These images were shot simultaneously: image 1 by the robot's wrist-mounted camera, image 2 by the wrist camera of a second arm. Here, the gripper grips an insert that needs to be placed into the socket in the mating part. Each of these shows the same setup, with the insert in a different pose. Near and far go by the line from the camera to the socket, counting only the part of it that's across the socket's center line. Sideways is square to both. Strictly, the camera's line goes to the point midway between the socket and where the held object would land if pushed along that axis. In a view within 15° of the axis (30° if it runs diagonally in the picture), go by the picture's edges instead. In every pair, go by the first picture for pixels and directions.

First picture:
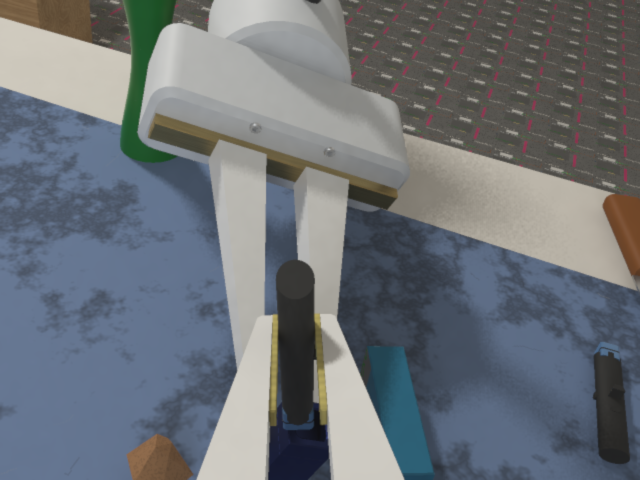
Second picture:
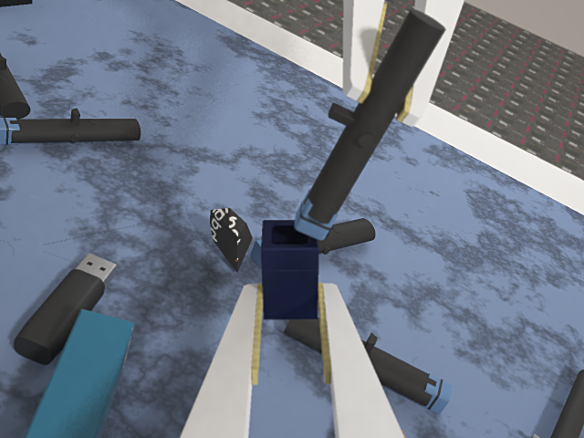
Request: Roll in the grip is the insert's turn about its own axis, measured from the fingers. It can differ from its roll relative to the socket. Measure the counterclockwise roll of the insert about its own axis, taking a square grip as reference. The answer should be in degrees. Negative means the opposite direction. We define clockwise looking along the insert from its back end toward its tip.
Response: 0

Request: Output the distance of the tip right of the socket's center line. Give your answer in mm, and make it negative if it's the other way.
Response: -4

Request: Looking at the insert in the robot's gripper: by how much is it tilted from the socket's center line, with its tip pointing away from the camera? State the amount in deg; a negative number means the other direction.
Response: 17
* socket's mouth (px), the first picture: x=311, y=423
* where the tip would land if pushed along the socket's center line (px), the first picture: x=295, y=420

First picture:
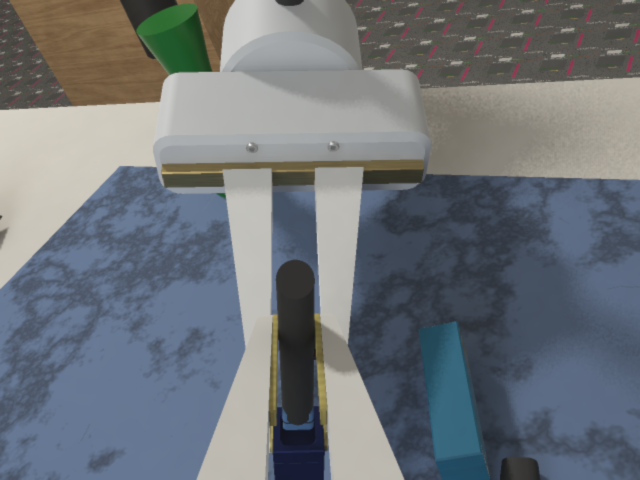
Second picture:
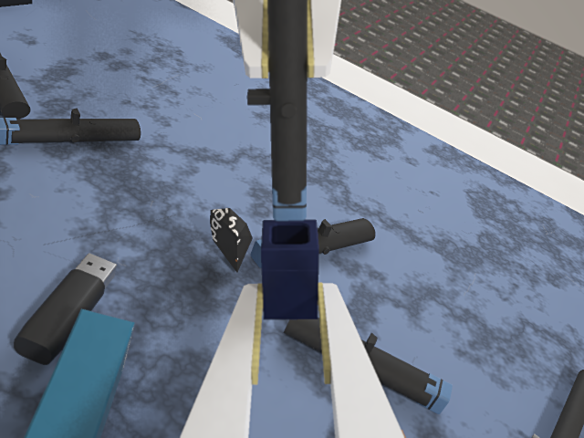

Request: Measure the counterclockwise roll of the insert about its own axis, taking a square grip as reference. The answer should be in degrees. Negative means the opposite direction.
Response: 0

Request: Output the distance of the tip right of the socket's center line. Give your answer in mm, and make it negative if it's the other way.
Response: 0

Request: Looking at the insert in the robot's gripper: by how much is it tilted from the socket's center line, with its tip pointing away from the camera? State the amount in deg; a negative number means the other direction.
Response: 0
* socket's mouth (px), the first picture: x=298, y=428
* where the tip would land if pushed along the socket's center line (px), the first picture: x=298, y=428

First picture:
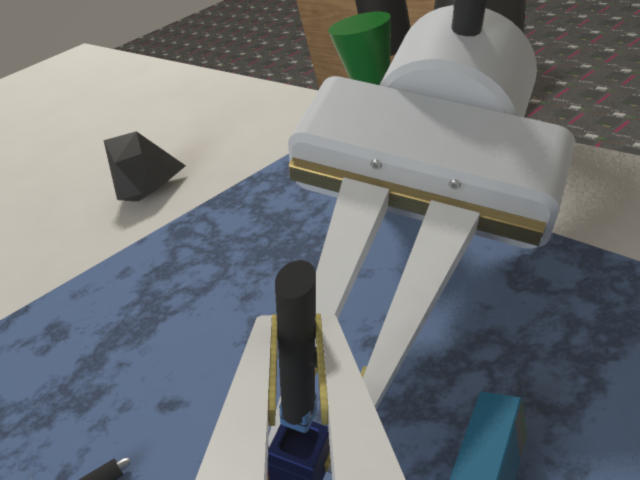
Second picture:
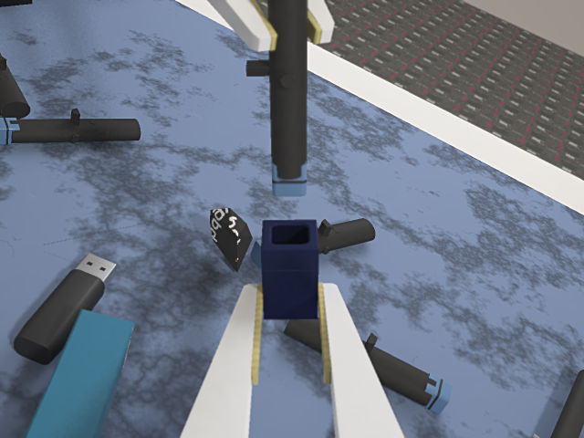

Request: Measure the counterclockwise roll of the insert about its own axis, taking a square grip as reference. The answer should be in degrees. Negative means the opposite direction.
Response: -24

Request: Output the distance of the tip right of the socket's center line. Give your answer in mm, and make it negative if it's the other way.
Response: 0

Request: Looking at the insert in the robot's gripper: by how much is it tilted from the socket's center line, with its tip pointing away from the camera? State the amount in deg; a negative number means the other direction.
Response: 0
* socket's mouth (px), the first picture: x=299, y=439
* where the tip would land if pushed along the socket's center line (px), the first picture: x=298, y=440

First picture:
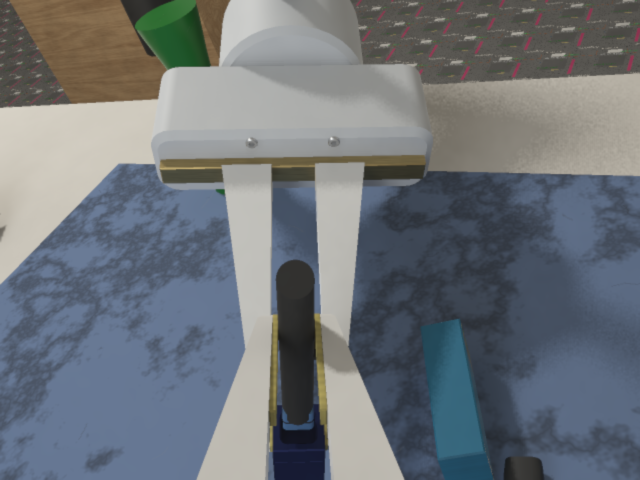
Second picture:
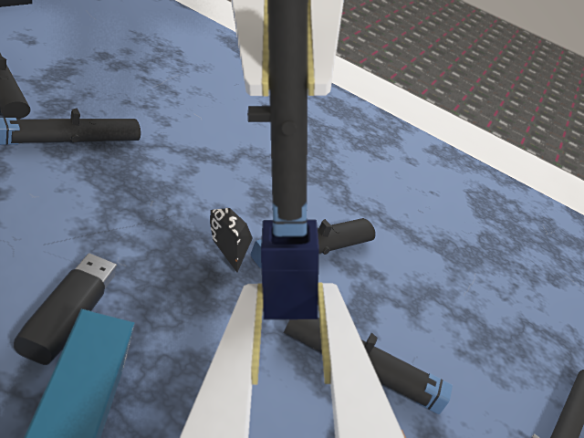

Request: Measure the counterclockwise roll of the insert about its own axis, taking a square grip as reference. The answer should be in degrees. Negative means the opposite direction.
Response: 0

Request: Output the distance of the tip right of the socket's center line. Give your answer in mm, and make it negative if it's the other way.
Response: 0

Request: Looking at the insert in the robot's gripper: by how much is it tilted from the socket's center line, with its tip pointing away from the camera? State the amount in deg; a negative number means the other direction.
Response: 0
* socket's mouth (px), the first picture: x=298, y=426
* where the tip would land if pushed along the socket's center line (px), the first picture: x=298, y=421

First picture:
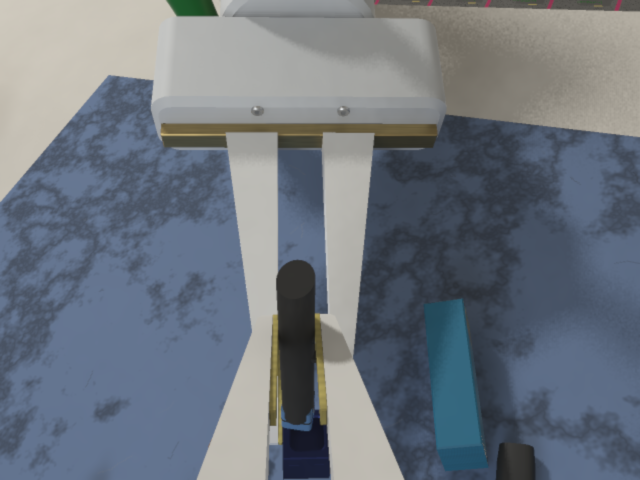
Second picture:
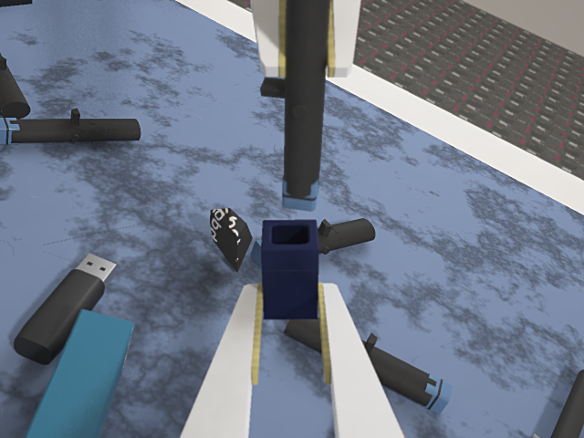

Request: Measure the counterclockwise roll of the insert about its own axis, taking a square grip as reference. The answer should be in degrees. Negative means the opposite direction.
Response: -11

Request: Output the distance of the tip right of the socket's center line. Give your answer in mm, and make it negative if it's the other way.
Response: -3

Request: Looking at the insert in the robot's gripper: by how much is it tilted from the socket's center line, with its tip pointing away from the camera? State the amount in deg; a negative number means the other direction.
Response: -12
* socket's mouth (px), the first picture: x=307, y=433
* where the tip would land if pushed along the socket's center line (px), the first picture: x=297, y=428
